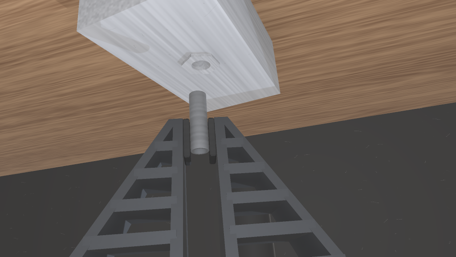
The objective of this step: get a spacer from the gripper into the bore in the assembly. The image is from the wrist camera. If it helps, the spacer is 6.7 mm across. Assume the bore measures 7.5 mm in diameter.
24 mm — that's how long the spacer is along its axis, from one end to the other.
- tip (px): (197, 95)
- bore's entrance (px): (200, 65)
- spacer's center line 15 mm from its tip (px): (199, 129)
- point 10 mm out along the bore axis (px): (202, 88)
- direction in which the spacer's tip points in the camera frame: [-0.08, -0.90, 0.44]
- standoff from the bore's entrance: 11.4 mm
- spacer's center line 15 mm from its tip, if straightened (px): (199, 131)
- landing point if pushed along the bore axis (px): (196, 69)

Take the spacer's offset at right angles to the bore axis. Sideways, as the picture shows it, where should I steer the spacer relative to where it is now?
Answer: Further right

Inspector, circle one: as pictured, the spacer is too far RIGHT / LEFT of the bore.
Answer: Left

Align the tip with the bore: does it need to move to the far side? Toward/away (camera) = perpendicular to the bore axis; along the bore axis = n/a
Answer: no

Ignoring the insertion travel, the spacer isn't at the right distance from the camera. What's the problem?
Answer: It's too far from the camera.

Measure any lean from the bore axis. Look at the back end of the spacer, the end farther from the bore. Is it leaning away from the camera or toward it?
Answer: Toward it
